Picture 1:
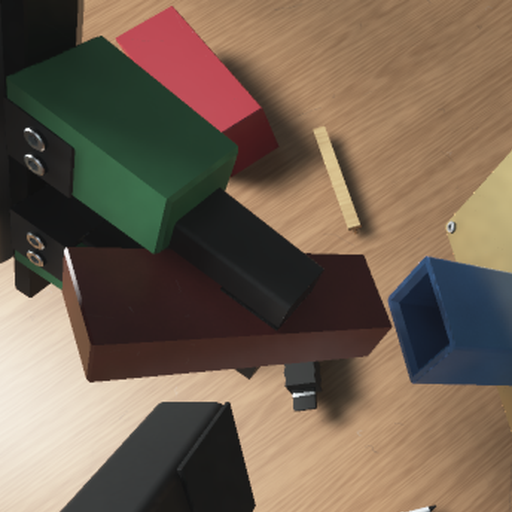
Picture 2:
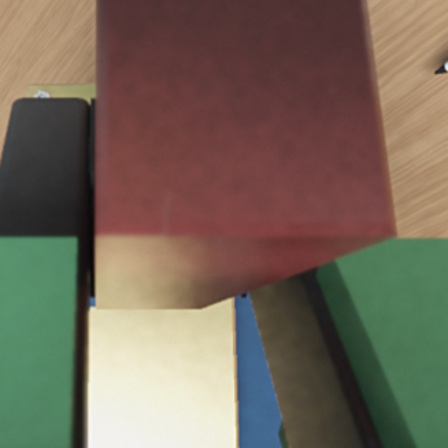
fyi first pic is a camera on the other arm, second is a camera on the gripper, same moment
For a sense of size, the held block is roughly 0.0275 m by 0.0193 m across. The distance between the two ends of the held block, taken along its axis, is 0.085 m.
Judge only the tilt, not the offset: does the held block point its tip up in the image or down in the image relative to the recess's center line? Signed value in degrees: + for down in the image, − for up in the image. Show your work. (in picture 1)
Tip at [367, 306]
50 mm back along its center line: [216, 311]
If it were straight, that would be at [215, 288]
The difference has a component of 23.1 px down in the image
At about 3.57 px/mm, that's 23.1 / 3.57 = 6.5 mm
Its tail end leans asin(6.5 / 50) = 7° that way, so its tip points up in the image
Answer: -7
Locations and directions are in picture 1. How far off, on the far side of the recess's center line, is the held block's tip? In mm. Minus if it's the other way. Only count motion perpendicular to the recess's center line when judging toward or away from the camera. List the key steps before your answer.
Tip at [367, 306], recess at [418, 321]
Gap along the axis ≈ 19.7 mm
Pushed straight in, it lands at [414, 312]
Its miss has a component of 4.7 px away from the camera
Scale that way ≈ 1.63 px/mm
Offset = 4.7 / 1.63 = 2.9 mm
Answer: 2.9
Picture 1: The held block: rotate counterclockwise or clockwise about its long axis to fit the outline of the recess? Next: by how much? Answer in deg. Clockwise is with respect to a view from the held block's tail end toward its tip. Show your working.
Across its tip, its midline runs from [354, 273] to [380, 340]
Matched to the recess, that would run from [355, 273] to [380, 340]
So it's rolled about 1° counterclockwise
Answer: Clockwise, 1°
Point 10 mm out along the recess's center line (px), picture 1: [395, 318]
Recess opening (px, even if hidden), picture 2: [143, 221]
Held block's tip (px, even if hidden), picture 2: [146, 234]
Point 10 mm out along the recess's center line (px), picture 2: [143, 217]
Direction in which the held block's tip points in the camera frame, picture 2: [0.00, 0.29, 0.96]
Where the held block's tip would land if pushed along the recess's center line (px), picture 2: [146, 239]
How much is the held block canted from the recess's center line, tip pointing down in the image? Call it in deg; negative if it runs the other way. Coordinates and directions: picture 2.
6
